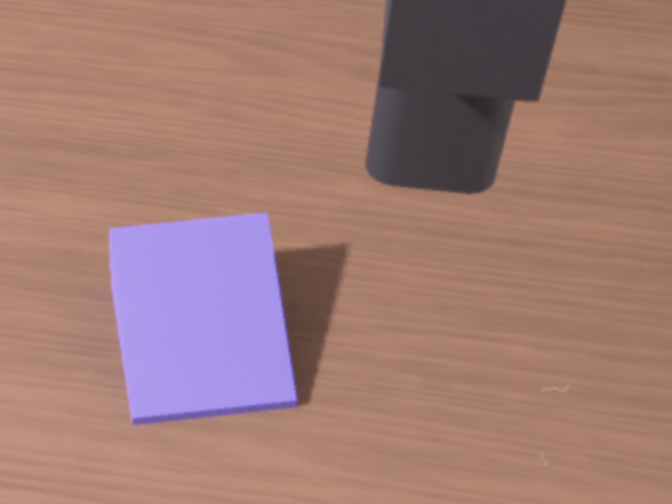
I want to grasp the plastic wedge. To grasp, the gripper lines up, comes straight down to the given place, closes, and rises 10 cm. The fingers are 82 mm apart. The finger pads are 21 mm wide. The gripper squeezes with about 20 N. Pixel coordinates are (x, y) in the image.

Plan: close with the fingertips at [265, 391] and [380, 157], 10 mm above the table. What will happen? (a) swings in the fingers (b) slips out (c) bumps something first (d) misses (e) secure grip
b
